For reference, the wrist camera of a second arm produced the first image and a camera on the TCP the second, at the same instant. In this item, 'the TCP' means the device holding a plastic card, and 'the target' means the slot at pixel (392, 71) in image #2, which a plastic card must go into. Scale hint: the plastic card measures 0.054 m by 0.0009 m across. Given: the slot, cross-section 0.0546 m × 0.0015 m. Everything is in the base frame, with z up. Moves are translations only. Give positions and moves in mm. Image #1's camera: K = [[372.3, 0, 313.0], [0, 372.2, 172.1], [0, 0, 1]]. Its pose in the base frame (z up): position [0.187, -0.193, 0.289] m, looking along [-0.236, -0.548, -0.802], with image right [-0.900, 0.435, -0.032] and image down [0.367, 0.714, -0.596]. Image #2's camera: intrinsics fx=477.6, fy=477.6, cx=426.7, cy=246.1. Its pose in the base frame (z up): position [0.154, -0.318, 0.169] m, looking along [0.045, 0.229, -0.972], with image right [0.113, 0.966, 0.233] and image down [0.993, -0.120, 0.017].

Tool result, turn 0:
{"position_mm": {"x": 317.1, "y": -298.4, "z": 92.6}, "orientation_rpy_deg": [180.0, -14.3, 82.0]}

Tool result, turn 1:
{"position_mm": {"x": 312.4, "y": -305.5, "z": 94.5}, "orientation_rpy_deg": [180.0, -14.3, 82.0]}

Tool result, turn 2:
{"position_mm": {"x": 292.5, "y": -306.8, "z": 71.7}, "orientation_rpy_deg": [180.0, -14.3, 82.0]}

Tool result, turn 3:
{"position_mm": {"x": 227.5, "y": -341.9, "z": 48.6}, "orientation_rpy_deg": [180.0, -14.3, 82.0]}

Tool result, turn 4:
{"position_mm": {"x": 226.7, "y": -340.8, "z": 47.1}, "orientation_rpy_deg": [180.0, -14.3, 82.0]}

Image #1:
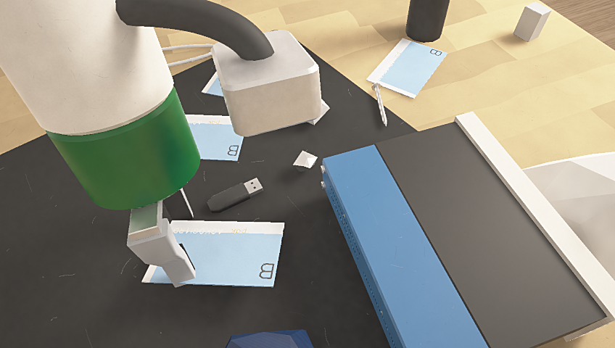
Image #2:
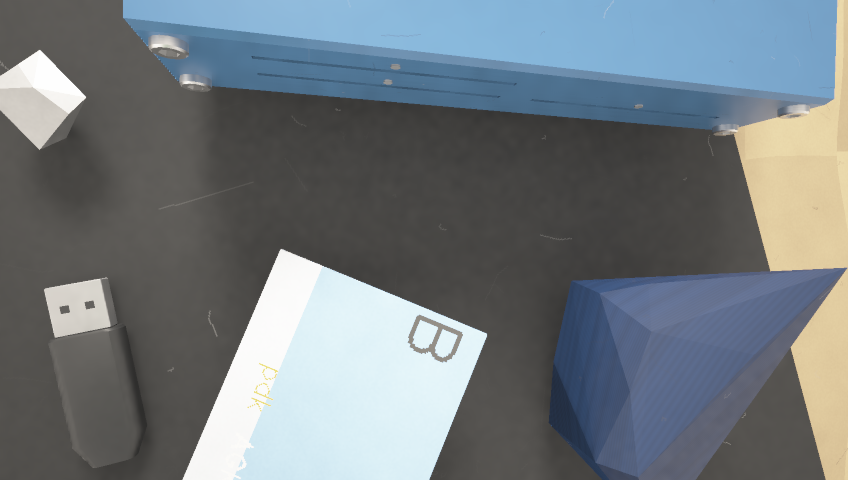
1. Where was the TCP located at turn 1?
{"x": 312.4, "y": -305.5, "z": 94.5}
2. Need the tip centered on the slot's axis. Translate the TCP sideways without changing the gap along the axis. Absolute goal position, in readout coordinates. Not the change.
{"x": 226.5, "y": -342.3, "z": 64.2}
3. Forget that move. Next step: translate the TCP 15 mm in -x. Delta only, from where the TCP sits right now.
{"x": -15.0, "y": 0.0, "z": 0.0}
